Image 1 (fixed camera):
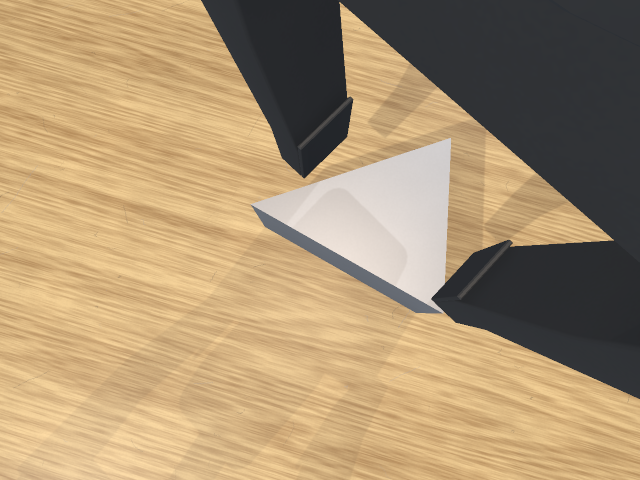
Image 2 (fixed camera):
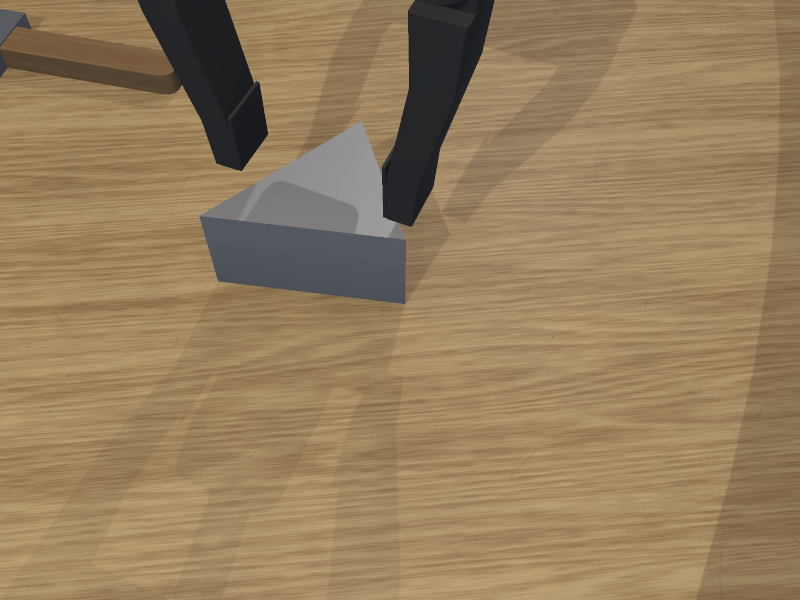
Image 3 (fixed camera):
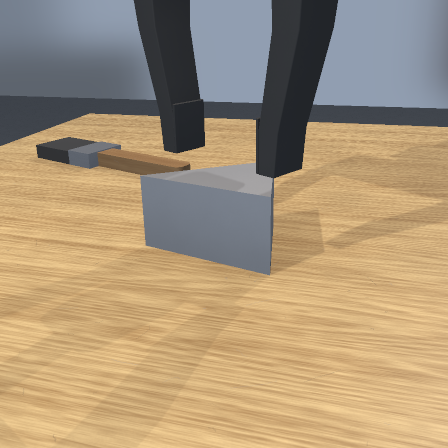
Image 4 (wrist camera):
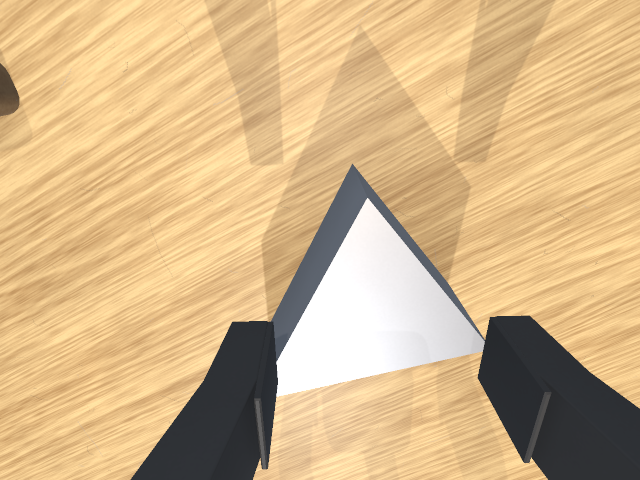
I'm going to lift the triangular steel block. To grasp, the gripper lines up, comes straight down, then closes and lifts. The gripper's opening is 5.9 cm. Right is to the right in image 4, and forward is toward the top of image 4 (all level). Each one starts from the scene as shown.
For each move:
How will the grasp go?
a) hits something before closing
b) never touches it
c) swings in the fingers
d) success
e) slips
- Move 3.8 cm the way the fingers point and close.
a
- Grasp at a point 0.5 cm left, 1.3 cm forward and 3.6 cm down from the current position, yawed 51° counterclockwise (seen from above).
a
